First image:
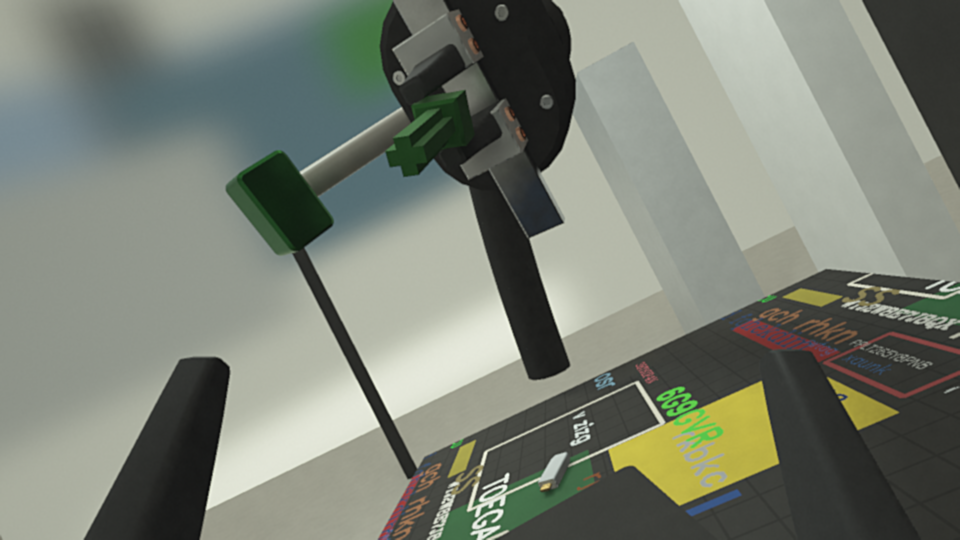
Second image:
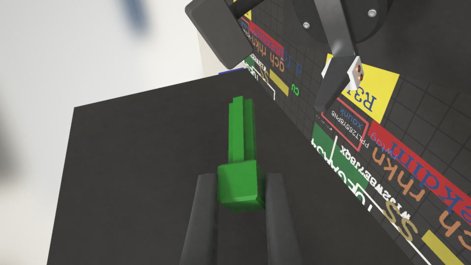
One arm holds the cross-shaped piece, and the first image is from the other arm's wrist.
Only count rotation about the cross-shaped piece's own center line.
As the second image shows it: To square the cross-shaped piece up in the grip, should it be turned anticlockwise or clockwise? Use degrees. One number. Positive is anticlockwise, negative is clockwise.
-19
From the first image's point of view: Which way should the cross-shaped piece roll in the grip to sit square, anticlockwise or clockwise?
Anticlockwise
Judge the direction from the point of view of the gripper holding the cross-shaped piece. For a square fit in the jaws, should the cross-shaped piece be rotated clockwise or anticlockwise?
Clockwise
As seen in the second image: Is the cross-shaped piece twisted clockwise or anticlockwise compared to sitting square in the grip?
Anticlockwise
